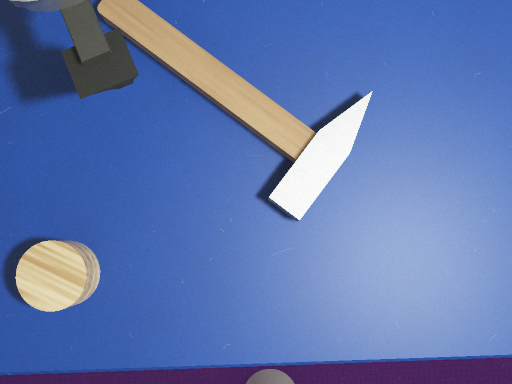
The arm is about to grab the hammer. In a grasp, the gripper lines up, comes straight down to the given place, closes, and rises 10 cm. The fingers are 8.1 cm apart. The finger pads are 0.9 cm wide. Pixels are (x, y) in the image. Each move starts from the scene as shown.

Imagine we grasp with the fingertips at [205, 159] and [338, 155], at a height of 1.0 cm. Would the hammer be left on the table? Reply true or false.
true

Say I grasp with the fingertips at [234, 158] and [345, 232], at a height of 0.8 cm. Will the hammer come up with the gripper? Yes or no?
Yes

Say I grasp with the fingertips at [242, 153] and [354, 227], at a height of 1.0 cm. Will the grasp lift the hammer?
Yes

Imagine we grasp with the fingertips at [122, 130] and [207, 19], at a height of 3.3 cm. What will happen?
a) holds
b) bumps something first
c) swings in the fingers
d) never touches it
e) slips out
d

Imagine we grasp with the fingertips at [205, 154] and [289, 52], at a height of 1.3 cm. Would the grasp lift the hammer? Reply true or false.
true

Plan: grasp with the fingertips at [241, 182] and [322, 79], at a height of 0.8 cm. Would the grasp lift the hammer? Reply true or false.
true

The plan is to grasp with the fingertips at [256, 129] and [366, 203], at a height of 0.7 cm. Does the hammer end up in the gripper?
No

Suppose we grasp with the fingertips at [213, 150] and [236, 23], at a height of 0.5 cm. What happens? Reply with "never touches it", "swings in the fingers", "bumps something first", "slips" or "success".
swings in the fingers
